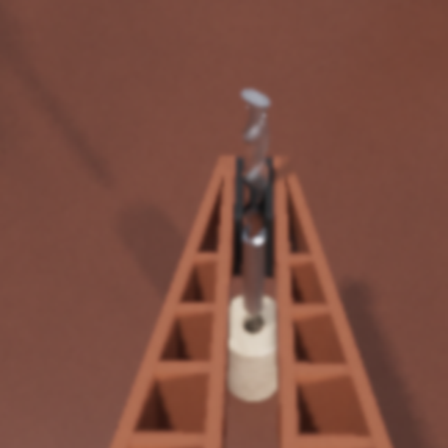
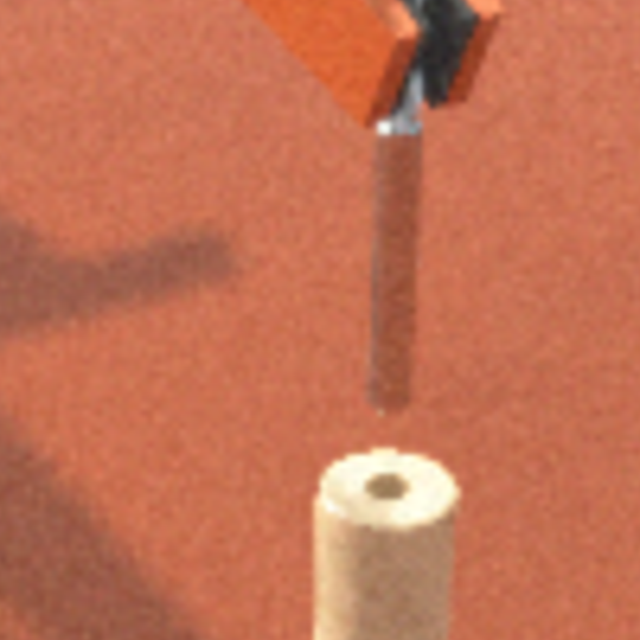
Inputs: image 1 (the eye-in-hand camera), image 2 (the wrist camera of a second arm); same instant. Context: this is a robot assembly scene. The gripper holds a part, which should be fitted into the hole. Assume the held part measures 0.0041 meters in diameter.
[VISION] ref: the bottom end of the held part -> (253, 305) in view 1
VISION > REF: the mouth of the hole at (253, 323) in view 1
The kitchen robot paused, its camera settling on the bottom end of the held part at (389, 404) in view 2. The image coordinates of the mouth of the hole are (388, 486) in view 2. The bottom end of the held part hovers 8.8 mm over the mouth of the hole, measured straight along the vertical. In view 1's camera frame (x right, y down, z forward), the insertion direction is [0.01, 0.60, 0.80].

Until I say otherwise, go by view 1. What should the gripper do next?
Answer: It's lined up and straight, so slide it straight in.
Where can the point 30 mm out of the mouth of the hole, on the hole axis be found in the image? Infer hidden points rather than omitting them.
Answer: (253, 250)
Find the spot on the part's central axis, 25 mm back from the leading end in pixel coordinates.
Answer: (253, 241)
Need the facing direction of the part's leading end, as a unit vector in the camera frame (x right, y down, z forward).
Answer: [0.00, 0.60, 0.80]
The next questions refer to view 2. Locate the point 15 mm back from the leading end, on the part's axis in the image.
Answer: (394, 259)
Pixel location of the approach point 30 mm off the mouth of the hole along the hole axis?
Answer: (399, 197)
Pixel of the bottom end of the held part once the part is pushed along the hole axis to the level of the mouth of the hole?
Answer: (386, 485)
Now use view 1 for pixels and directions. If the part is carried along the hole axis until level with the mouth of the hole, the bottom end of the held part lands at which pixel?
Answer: (253, 324)
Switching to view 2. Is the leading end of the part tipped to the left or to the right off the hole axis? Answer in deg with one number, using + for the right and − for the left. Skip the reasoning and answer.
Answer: 0
